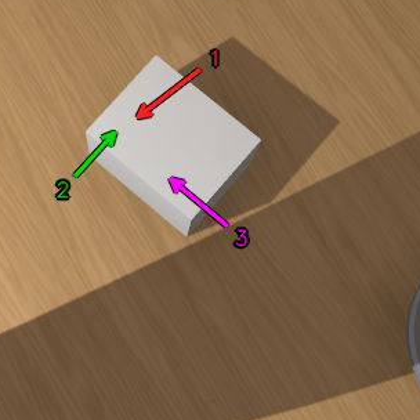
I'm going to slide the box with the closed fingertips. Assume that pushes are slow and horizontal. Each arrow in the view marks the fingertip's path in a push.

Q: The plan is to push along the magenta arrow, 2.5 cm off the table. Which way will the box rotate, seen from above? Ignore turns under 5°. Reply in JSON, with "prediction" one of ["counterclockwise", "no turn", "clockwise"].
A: {"prediction": "clockwise"}
